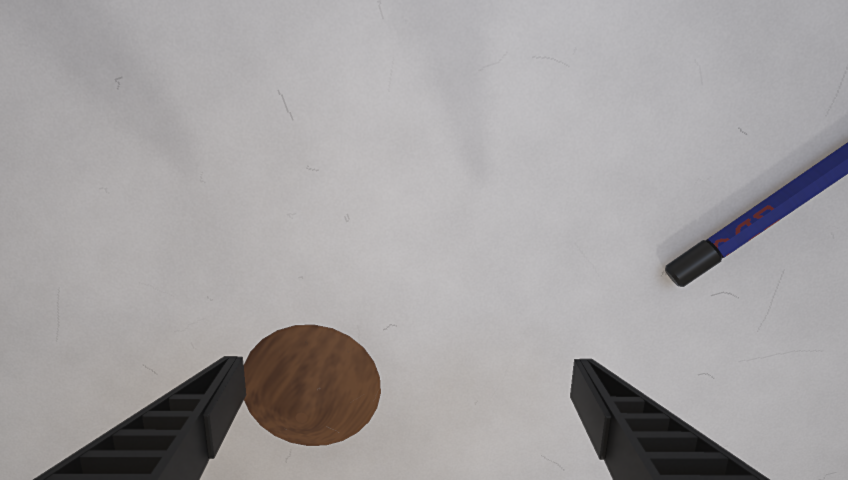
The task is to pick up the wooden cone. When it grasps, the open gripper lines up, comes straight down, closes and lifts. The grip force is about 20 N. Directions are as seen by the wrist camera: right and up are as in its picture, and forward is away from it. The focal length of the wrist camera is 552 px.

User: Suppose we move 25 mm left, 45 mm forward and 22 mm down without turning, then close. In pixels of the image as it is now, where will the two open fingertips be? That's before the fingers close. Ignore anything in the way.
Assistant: (210, 411) and (454, 412)

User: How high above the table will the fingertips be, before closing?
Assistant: 10 mm

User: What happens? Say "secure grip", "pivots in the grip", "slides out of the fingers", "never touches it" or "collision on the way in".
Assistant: slides out of the fingers
